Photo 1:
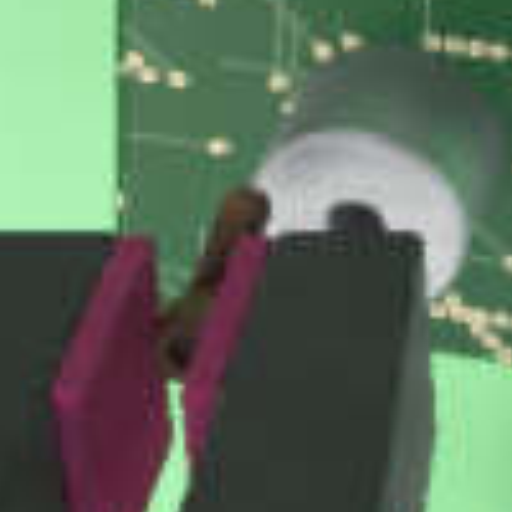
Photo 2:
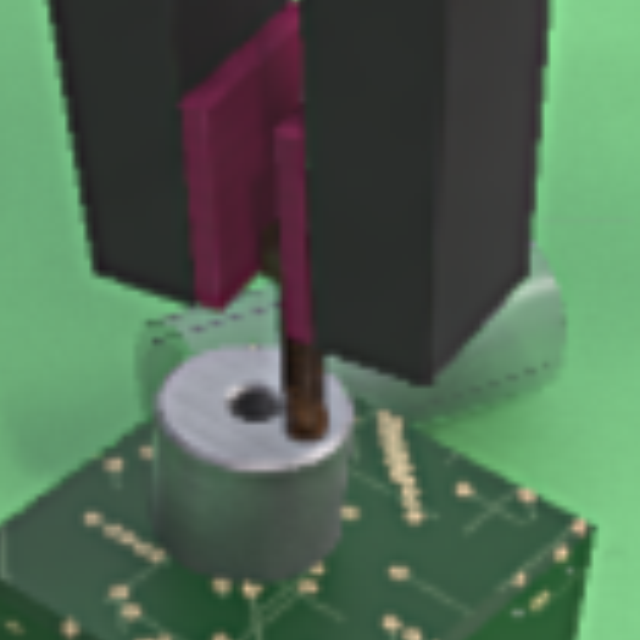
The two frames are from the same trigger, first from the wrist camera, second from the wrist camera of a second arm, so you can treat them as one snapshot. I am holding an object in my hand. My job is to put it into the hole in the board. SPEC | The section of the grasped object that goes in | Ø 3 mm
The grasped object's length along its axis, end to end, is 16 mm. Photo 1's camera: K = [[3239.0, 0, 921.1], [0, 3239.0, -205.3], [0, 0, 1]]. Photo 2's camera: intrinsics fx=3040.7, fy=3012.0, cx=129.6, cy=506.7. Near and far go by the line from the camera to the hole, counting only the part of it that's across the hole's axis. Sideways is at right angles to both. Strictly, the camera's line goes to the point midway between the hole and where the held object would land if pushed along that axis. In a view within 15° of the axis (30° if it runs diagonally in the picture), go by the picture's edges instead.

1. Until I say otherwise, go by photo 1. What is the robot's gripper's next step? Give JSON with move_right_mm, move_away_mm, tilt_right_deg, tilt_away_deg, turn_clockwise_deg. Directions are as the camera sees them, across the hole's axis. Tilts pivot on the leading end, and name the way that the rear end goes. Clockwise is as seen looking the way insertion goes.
{"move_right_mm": 6.3, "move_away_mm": 0.1, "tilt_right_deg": -3, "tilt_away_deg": 5, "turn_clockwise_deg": 0}
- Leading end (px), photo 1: (248, 206)
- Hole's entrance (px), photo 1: (355, 229)
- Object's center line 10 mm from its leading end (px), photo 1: (214, 294)
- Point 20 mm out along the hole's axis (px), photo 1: (265, 434)
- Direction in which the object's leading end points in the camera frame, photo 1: [0.00, -0.38, 0.92]
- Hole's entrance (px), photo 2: (254, 403)
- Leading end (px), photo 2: (306, 430)
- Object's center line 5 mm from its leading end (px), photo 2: (303, 372)
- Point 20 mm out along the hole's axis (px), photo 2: (272, 161)
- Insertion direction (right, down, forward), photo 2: [-0.03, 0.75, 0.66]
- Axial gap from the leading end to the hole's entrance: 2.2 mm
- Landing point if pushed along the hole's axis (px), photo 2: (304, 455)
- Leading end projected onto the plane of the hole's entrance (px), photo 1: (258, 185)
